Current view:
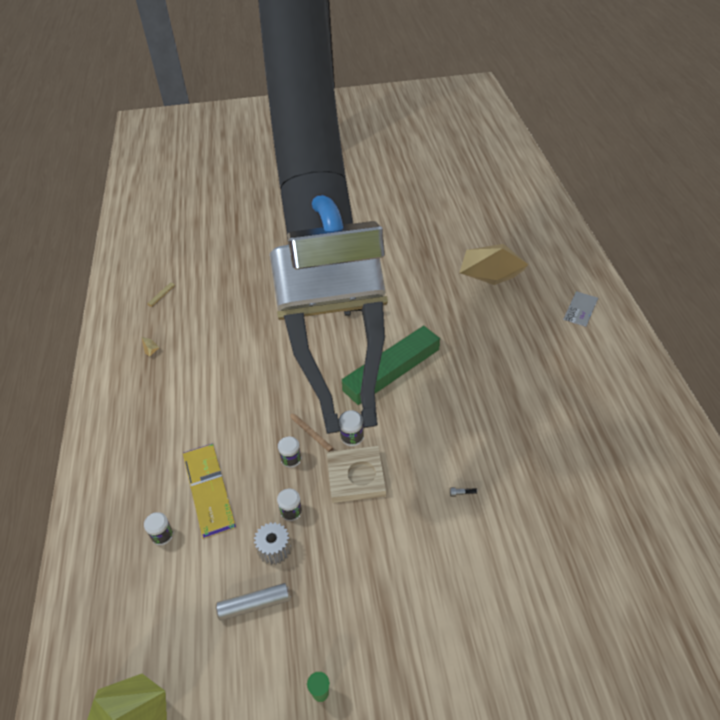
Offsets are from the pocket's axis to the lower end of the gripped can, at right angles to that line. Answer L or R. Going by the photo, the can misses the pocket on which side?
L
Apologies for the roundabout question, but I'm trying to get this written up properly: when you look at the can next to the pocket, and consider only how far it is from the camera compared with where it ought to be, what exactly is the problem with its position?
It's too close to the camera
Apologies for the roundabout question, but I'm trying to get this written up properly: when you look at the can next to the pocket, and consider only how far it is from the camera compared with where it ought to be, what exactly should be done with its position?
Move it farther from the camera
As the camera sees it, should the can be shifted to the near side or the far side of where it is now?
the far side
